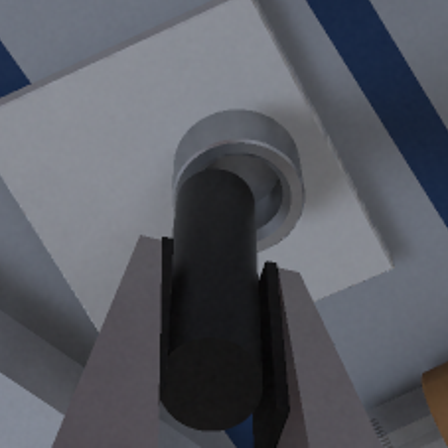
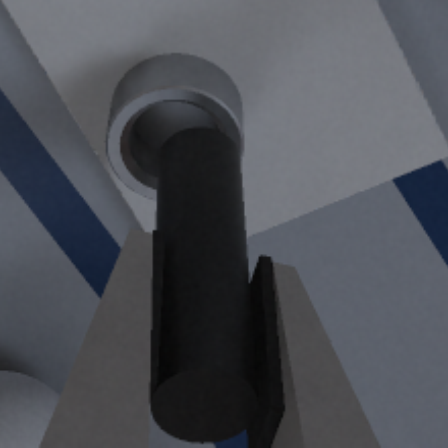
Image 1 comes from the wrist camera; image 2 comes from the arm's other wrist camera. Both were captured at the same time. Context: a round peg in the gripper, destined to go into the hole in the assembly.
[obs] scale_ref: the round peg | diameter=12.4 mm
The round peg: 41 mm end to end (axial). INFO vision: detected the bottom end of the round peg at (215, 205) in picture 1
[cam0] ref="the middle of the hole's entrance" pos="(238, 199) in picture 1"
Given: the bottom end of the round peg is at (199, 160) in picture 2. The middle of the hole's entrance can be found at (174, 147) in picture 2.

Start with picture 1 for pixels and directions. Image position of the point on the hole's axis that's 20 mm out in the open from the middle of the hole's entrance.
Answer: (243, 282)

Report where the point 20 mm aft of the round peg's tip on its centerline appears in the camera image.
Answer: (213, 279)

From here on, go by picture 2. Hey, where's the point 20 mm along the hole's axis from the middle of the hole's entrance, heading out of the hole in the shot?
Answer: (169, 236)

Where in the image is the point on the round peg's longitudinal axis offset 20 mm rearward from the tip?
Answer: (201, 263)

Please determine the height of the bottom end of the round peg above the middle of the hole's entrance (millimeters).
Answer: 2.5

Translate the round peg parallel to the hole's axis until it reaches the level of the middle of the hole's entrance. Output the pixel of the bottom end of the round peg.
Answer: (199, 150)

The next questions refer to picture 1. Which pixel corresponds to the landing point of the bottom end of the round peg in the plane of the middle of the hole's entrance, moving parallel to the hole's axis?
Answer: (215, 196)

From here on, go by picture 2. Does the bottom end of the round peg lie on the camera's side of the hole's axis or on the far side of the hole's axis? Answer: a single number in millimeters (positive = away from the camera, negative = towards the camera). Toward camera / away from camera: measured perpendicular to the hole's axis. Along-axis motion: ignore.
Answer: +0.4

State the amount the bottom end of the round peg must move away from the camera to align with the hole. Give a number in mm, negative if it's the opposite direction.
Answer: -0.4

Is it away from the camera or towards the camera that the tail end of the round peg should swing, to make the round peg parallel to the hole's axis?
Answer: Towards

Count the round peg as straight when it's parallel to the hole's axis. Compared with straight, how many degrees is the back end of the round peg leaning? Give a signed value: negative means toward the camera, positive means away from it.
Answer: +5°

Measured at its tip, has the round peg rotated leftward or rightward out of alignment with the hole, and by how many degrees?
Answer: Leftward, 2°

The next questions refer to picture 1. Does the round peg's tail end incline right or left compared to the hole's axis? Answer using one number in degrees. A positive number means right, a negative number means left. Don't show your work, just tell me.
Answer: -1

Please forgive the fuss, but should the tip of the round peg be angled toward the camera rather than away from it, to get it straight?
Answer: Yes

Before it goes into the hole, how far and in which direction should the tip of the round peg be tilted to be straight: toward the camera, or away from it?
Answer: 5° toward the camera
